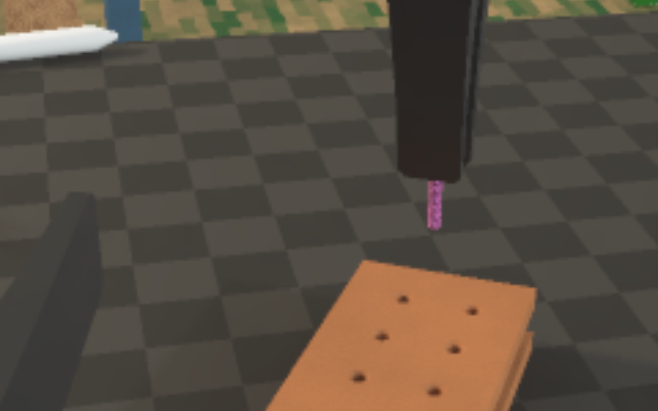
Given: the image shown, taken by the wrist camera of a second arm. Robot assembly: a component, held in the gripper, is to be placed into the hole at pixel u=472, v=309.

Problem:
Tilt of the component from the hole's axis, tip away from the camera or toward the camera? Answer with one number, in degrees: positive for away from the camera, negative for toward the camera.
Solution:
-1

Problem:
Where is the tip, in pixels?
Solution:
(434, 226)

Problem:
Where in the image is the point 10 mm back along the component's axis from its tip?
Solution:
(435, 185)

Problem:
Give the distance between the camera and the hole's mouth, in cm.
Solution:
31.7 cm

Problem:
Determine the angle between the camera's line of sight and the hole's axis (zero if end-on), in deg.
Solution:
58°

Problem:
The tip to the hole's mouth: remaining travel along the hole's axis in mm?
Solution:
22 mm

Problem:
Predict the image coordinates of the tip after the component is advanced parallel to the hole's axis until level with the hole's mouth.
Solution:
(431, 309)

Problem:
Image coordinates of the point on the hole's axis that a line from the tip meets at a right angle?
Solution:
(476, 225)
